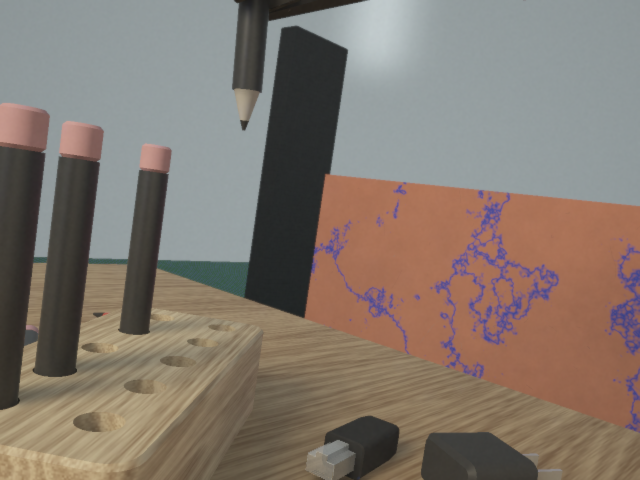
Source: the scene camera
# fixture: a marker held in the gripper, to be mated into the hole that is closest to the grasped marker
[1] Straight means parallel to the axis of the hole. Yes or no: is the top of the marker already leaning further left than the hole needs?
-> yes

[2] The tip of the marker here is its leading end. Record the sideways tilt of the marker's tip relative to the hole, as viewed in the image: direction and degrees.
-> Right, 3°

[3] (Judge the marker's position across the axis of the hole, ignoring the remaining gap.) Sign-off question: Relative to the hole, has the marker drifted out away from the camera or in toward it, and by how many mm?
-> In toward the camera, 4.3 mm

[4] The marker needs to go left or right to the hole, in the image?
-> Left

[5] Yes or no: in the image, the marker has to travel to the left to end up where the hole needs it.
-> Yes

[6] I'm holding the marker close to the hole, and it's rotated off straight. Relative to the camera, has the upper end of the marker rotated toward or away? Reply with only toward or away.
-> toward
